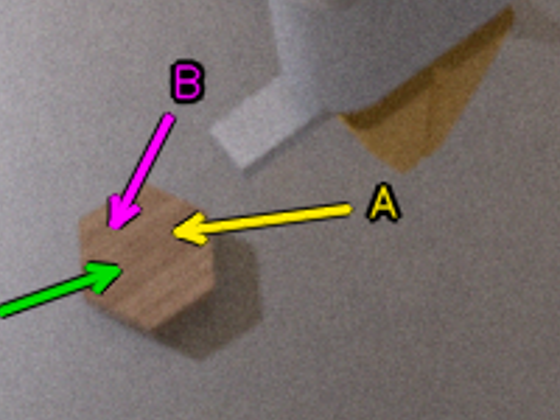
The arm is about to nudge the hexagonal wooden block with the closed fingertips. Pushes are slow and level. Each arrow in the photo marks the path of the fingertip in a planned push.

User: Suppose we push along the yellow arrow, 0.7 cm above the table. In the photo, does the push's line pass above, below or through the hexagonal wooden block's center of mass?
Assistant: Above it

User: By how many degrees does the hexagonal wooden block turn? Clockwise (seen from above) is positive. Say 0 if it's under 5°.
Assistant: -28
